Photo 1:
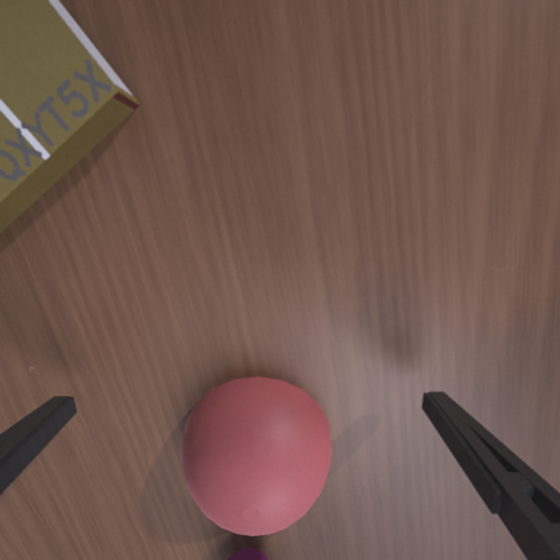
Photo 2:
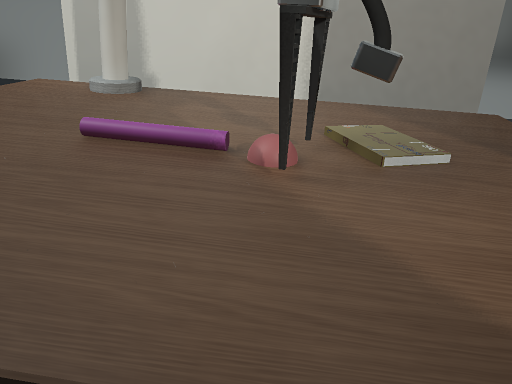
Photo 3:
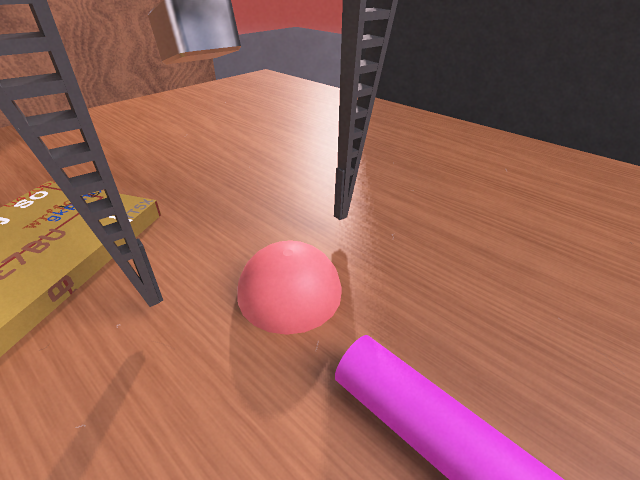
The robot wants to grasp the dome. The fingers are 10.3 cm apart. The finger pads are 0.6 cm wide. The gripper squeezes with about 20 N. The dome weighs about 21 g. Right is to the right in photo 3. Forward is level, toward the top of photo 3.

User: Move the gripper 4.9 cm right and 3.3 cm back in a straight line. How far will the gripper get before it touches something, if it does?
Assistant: All the way
